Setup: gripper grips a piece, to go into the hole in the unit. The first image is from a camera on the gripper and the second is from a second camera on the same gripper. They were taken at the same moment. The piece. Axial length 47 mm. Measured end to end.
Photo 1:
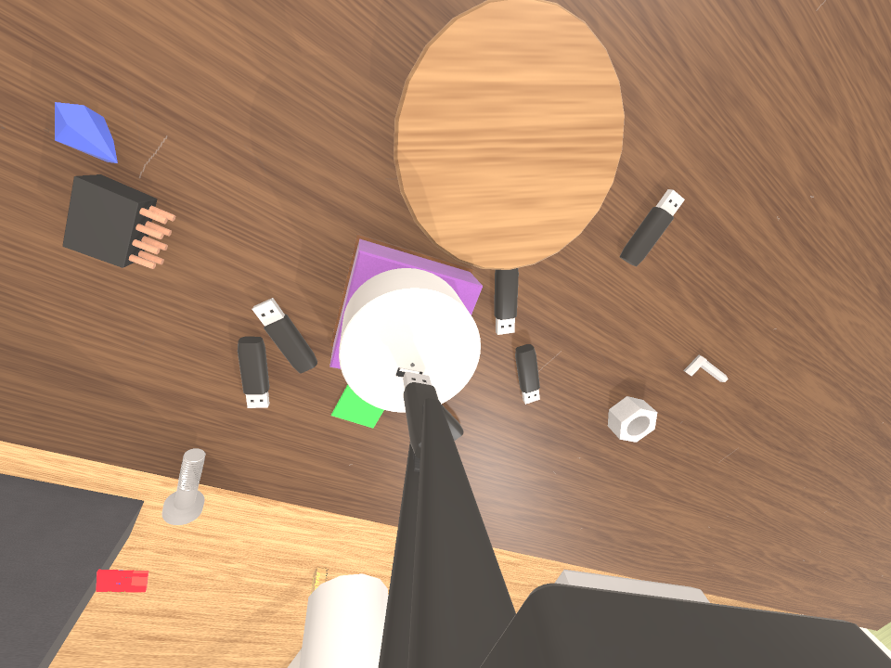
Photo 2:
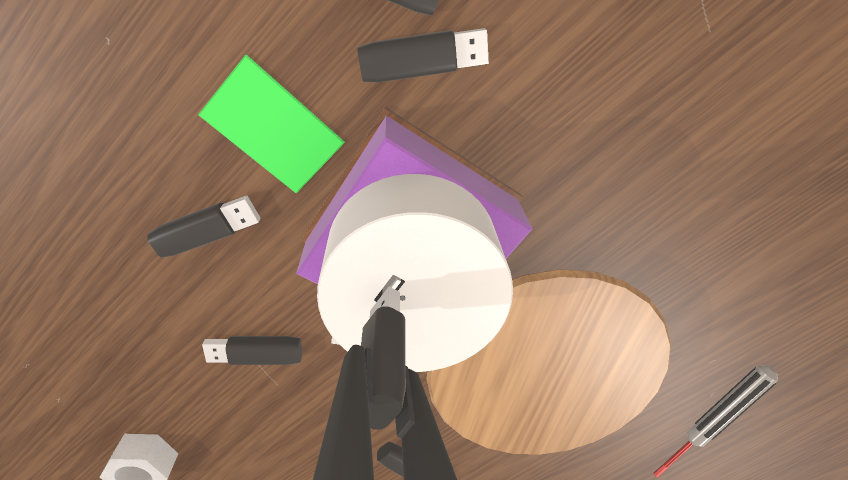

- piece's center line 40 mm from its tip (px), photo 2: [380, 390]

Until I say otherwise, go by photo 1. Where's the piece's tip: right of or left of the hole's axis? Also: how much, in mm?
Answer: right, 3 mm

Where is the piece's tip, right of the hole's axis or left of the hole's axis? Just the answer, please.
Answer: right
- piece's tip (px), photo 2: [385, 301]
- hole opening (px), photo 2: [389, 290]
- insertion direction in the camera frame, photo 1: [-0.20, -0.44, 0.88]
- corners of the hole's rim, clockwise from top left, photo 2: [393, 274], [405, 281], [385, 306], [373, 300]

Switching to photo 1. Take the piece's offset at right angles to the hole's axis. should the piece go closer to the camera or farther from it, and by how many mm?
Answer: closer to the camera, 1 mm

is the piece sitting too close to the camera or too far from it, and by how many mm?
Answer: too far from the camera, 1 mm
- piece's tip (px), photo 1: [416, 377]
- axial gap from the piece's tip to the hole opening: 2 mm
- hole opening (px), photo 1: [409, 373]
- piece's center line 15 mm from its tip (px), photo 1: [420, 396]
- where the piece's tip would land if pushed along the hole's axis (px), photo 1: [415, 374]

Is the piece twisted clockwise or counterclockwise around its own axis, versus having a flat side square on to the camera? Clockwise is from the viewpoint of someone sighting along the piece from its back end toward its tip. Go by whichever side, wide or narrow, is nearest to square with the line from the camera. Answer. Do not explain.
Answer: clockwise
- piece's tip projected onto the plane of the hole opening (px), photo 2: [385, 297]

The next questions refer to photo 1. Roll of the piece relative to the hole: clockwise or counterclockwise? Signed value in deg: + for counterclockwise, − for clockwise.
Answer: 0
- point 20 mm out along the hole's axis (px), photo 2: [388, 329]
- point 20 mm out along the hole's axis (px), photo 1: [414, 398]

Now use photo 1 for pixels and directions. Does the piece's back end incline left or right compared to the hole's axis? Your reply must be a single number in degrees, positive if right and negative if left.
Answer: 0
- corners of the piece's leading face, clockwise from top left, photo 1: [405, 371], [429, 375], [426, 383], [402, 378]

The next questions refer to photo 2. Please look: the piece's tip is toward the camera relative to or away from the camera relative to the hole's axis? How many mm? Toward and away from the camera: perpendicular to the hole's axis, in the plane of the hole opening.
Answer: away, 3 mm
